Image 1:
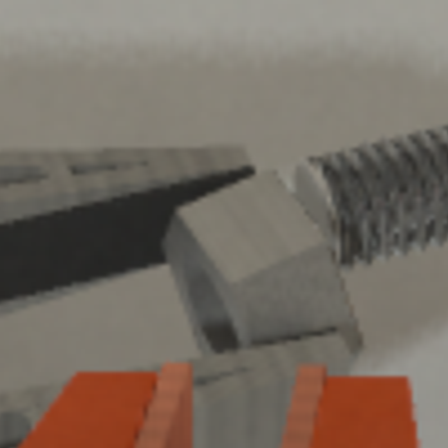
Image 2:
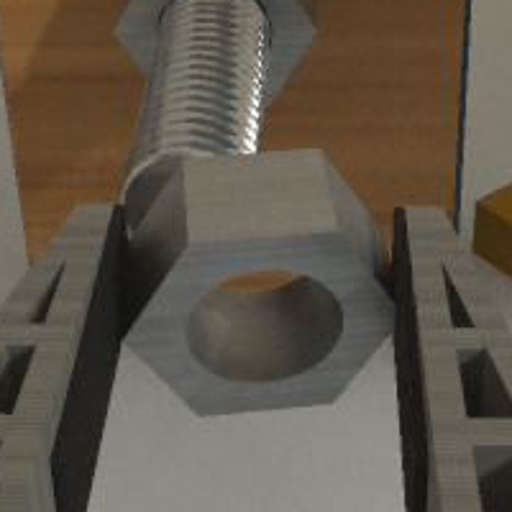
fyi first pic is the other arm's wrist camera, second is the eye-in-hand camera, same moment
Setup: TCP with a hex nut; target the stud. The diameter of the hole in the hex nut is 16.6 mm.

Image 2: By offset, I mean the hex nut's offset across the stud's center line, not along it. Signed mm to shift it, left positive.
7.9 mm
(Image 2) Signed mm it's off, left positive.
-7.9 mm
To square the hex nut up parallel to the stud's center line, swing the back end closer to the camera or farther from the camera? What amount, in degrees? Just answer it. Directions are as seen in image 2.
5 degrees closer
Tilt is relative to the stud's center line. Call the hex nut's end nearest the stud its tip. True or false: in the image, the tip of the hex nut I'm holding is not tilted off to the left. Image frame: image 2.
False
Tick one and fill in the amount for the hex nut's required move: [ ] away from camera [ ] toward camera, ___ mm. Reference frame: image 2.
Toward camera, 0.8 mm
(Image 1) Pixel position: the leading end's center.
(308, 273)
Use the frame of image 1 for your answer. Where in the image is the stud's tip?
(312, 217)
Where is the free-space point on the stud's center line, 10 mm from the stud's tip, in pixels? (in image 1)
(239, 236)
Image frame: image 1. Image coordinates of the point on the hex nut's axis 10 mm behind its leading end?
(238, 305)
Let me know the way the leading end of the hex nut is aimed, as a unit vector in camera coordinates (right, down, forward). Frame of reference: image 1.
[0.86, -0.35, 0.37]
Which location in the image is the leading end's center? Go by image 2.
(253, 239)
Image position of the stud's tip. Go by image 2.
(186, 209)
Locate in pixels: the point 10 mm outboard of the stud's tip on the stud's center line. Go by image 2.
(178, 263)
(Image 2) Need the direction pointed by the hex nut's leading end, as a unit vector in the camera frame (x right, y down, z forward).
[-0.13, -0.56, 0.82]
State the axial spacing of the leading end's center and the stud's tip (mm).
3.4
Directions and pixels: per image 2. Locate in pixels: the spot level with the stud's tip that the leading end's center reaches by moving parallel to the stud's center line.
(254, 222)
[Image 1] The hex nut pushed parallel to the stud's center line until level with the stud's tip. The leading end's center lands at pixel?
(333, 267)
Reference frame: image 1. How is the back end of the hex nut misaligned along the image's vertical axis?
Tilted down
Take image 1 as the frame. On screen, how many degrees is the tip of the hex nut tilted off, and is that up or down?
10°, up
